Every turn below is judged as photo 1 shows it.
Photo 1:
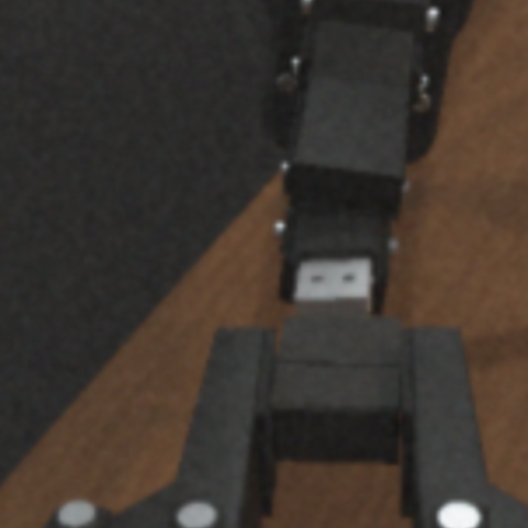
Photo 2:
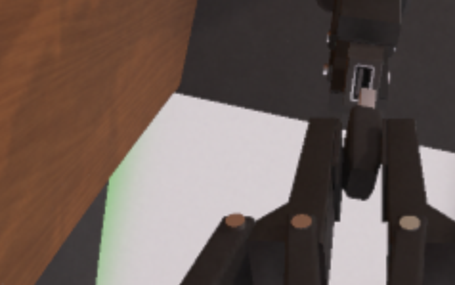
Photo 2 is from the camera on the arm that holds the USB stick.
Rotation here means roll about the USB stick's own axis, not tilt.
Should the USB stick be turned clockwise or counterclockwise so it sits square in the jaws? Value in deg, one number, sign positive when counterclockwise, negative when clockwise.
-12
